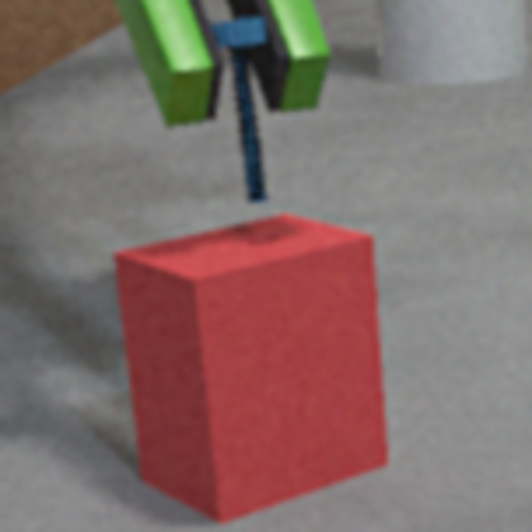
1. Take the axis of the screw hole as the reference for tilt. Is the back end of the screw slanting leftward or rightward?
It slants leftward.
